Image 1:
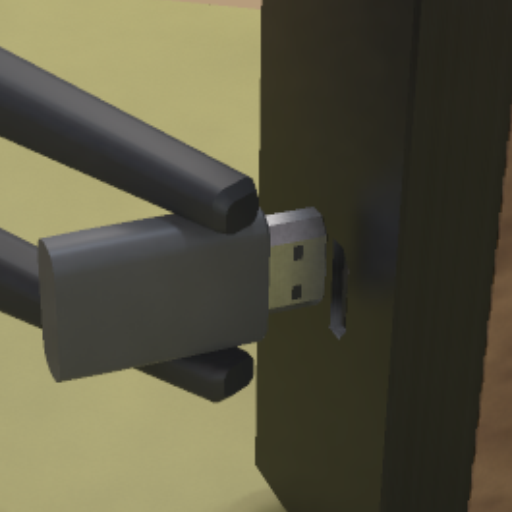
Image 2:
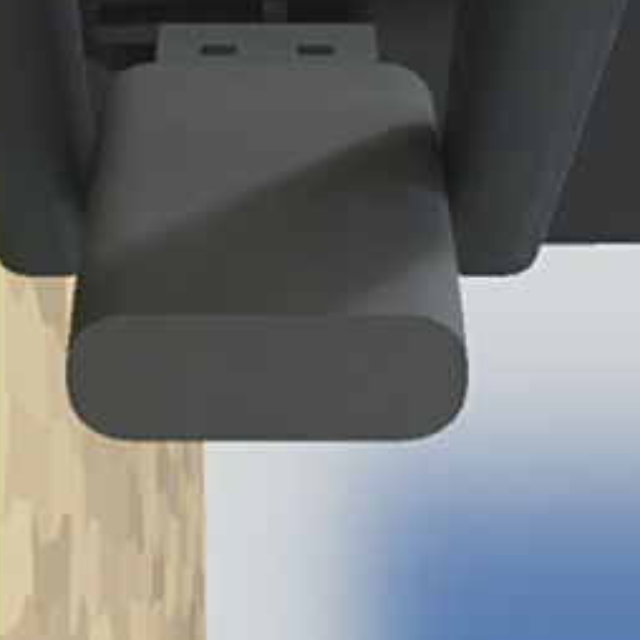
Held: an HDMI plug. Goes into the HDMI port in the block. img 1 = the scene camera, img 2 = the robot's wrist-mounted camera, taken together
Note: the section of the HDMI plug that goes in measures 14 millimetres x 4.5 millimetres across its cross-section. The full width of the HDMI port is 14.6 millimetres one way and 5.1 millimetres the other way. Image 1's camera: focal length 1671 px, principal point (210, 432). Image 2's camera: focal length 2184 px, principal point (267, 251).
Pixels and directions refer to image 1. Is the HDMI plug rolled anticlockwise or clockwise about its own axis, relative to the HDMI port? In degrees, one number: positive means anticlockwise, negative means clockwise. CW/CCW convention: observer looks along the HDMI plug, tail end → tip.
-1
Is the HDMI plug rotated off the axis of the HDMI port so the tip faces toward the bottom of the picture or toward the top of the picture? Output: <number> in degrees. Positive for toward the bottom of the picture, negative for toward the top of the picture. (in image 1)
0
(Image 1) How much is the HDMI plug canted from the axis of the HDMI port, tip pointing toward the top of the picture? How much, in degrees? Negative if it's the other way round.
0
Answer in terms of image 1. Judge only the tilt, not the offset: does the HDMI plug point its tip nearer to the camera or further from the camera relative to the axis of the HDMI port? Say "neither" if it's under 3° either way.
neither
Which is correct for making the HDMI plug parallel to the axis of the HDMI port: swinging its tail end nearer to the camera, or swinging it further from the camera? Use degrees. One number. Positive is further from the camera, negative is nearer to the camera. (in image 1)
0
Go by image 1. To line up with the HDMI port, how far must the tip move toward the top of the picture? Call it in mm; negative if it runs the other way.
-5.1
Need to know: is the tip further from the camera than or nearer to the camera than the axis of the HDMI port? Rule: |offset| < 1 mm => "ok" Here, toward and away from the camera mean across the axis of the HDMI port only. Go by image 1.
nearer
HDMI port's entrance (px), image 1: (339, 292)
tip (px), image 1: (319, 259)
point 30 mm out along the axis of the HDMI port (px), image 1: (135, 333)
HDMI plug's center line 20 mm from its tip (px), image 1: (182, 285)
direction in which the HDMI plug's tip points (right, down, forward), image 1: [0.93, -0.21, 0.29]
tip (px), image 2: (267, 54)
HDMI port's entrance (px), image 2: (178, 37)
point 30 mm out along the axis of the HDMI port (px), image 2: (157, 263)
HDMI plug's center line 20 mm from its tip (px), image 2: (267, 201)
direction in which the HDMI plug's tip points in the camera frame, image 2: [0.00, -0.50, 0.86]
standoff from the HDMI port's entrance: 3.1 mm
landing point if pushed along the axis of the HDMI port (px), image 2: (267, 34)
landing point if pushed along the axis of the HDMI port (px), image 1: (340, 255)
